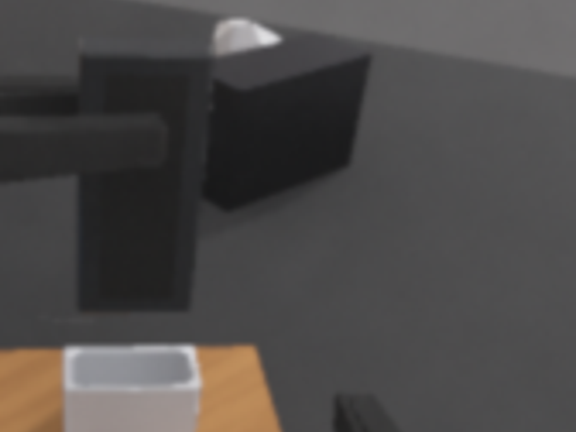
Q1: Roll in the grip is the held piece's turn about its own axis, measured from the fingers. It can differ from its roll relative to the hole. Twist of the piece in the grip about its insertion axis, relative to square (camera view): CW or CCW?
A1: CW

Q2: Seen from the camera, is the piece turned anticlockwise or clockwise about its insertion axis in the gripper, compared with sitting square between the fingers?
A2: Clockwise
